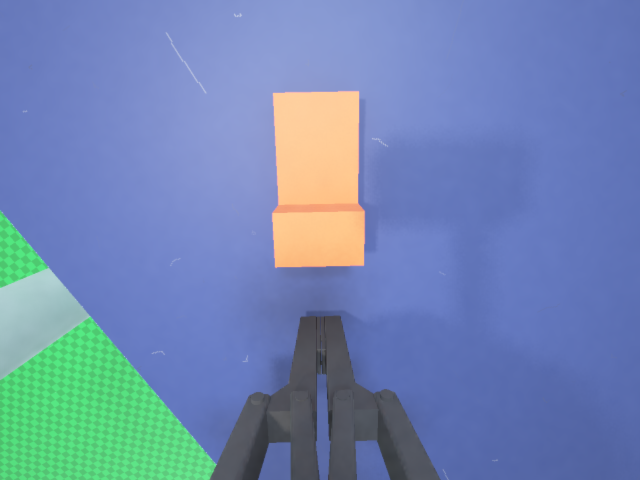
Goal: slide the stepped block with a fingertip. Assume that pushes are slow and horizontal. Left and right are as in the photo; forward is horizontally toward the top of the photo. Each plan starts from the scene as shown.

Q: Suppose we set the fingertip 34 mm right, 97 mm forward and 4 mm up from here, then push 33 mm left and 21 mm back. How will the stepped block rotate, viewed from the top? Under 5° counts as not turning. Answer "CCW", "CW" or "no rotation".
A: CCW

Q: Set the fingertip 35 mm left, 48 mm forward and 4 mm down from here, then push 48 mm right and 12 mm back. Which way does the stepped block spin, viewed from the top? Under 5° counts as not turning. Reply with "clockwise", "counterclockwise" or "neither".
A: counterclockwise

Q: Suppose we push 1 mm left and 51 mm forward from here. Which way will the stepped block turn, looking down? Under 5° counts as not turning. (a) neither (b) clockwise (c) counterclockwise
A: a

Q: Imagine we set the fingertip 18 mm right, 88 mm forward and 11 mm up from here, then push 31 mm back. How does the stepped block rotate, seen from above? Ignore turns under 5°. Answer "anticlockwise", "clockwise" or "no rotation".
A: clockwise

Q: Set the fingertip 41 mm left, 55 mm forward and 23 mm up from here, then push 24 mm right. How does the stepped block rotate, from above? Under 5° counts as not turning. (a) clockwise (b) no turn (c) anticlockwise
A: c

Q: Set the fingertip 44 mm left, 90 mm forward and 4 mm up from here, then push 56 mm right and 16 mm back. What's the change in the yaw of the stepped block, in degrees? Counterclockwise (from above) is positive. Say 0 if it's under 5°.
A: -32

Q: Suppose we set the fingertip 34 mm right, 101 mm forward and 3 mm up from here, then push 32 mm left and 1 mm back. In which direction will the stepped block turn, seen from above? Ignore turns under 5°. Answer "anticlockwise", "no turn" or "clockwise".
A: anticlockwise
